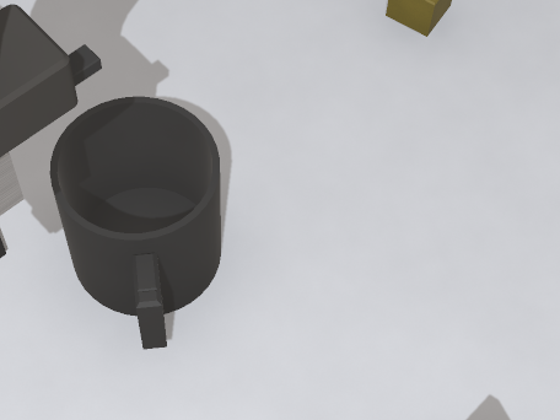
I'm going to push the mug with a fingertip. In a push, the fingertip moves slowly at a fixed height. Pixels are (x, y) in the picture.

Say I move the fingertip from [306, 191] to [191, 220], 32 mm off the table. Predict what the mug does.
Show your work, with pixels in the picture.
In the picture, it goes mostly left.
The center of mass is at [143, 227].
The push's line passes through the center of mass.
Pushing left, through the center of mass, slides it with almost no turn.
Answer: It slides along with almost no turn.
